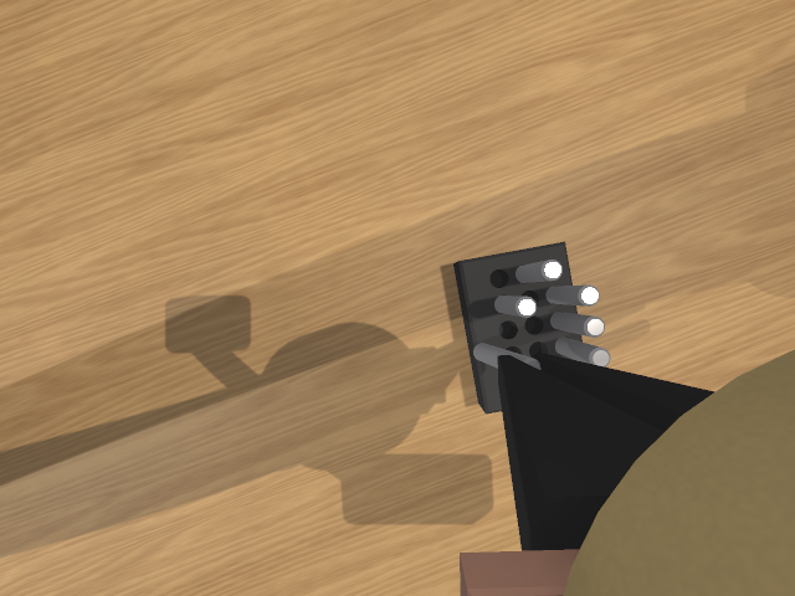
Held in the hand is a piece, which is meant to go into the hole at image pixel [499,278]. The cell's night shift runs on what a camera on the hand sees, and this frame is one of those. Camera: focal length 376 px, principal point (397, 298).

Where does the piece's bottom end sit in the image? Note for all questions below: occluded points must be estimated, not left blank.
(480, 351)
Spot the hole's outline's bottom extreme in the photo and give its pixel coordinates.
(499, 288)
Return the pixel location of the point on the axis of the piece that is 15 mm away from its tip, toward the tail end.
(494, 356)
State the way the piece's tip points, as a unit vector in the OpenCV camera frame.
[-0.20, -0.01, 0.98]
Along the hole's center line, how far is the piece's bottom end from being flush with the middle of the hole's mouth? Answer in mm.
Hard to tell from nearly end-on: roughly 0 to 16 mm. A look from the side would help.
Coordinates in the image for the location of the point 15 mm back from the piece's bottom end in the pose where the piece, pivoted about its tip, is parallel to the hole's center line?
(487, 356)
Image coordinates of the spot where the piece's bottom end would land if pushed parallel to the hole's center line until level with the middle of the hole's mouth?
(479, 350)
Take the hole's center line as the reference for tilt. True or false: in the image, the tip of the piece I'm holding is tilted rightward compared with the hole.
False
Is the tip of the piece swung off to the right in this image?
No.
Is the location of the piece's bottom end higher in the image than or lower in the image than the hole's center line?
lower
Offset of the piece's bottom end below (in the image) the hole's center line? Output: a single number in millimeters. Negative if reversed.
37.2
